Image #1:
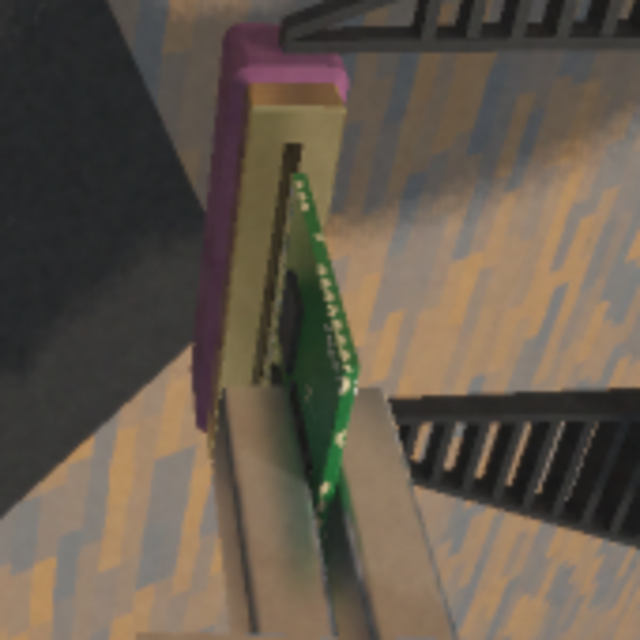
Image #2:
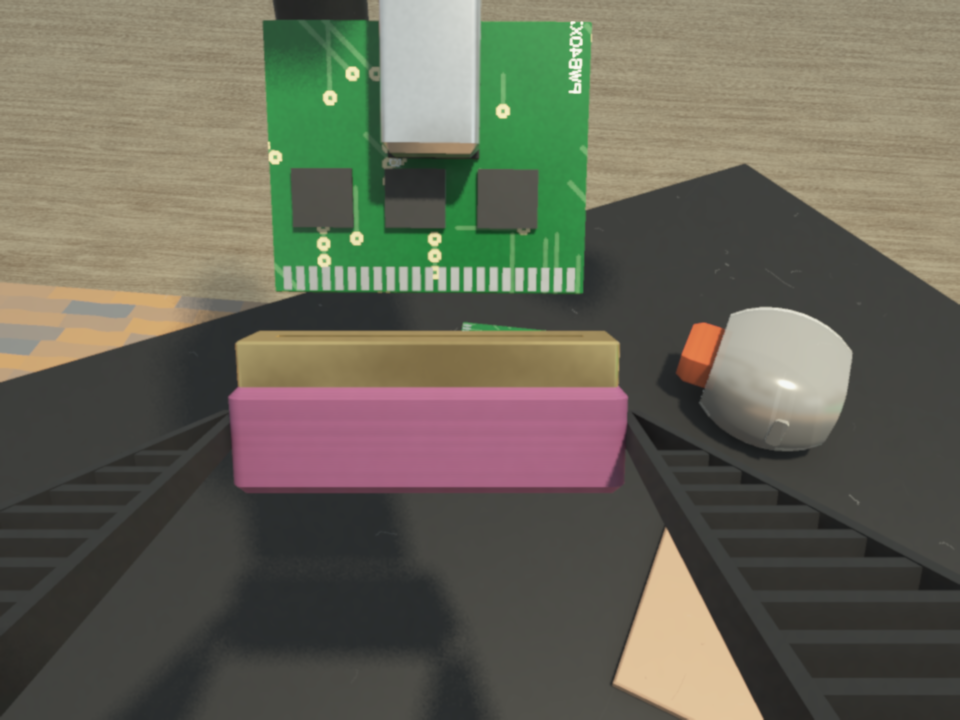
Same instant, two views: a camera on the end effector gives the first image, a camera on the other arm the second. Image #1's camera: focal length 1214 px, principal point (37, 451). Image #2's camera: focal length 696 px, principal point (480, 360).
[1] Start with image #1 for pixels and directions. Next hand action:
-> It's lined up and straight, so push it straight in.

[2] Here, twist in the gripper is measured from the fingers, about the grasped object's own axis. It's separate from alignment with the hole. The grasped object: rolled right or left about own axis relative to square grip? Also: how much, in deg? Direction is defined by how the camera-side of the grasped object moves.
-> 0.0 degrees
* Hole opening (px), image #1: (270, 305)
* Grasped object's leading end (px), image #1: (274, 334)
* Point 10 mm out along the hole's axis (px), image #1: (278, 348)
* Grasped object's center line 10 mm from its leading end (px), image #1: (283, 379)
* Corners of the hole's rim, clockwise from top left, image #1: (284, 143), (303, 143), (258, 439), (243, 438)
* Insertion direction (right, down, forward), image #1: [0.04, -0.66, 0.75]
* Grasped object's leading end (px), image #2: (429, 292)
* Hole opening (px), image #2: (430, 336)
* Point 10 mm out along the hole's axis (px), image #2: (429, 272)
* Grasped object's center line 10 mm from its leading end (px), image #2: (429, 227)
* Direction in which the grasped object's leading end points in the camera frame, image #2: [-0.01, 0.98, 0.19]
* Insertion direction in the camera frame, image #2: [0.00, 0.98, 0.18]
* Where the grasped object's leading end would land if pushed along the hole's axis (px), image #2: (430, 335)
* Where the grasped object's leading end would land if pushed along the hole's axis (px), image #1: (269, 305)
